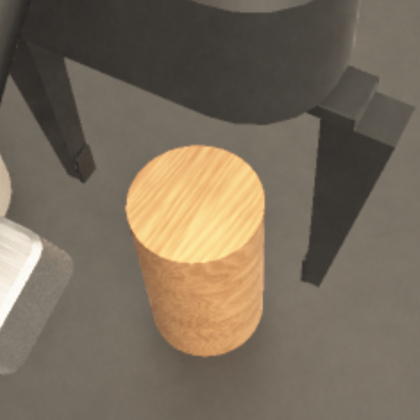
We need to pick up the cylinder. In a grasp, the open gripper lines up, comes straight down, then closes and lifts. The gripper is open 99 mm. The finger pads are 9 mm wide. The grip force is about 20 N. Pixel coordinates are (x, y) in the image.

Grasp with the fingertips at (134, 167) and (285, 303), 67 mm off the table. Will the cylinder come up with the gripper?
Yes.
